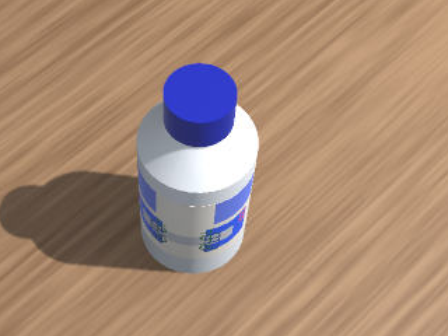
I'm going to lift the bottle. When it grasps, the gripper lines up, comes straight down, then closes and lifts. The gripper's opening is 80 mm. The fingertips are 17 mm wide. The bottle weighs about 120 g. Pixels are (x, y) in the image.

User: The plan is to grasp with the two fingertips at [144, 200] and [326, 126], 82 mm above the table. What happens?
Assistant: It slips out as the fingers close.
